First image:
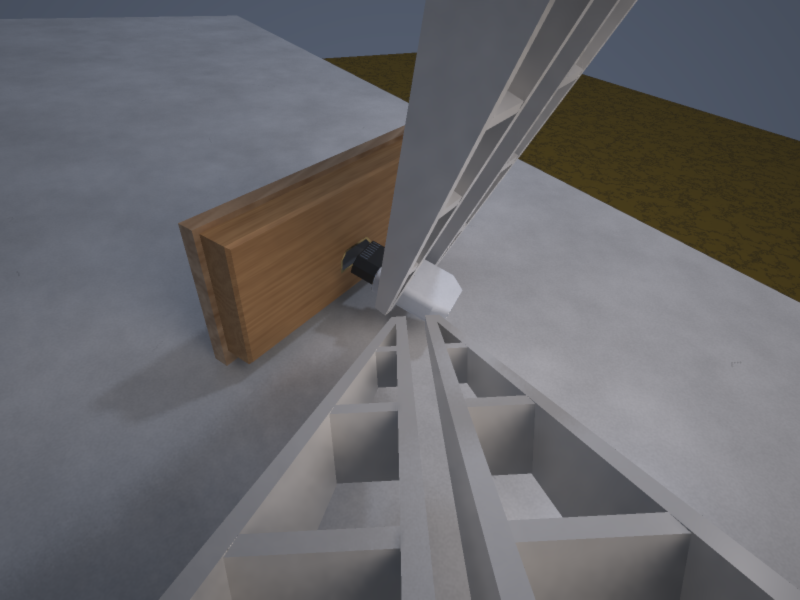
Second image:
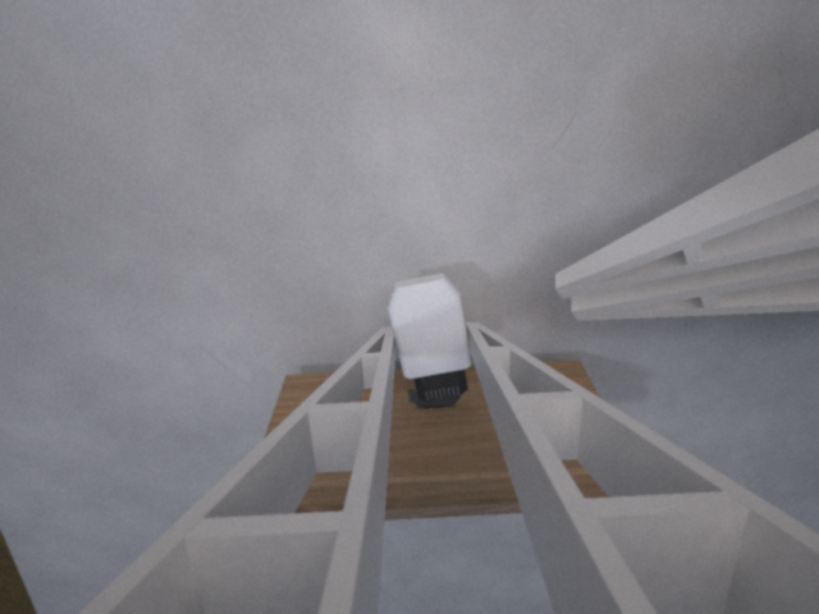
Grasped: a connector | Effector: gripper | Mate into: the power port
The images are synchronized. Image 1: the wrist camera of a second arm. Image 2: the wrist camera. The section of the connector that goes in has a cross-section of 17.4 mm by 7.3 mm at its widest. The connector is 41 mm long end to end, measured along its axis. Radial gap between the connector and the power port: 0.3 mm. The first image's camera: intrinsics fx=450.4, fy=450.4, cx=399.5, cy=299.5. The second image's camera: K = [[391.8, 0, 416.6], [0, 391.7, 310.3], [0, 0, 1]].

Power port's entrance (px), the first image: (356,253)
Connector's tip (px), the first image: (363,254)
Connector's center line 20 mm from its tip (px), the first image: (406,279)
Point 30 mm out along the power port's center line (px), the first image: (418,281)
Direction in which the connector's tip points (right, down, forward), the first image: [-0.86, -0.50, 0.12]
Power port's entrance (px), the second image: (435,397)
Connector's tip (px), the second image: (443,393)
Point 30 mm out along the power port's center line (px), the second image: (434,331)
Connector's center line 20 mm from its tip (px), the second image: (432,341)
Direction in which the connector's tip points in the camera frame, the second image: [0.20, 0.92, 0.34]
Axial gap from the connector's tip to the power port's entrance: 5.4 mm
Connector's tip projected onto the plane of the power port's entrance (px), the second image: (443,403)
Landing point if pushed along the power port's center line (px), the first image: (352,249)

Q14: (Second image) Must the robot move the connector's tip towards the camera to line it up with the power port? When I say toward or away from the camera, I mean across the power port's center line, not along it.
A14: No

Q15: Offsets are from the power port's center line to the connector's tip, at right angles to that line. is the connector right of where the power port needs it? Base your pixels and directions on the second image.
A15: yes

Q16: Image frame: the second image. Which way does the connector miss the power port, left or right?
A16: right

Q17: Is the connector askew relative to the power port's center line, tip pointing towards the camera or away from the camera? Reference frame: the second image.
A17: Towards

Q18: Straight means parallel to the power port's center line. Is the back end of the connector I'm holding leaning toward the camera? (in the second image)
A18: No.

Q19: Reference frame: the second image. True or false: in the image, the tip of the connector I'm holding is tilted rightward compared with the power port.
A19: True
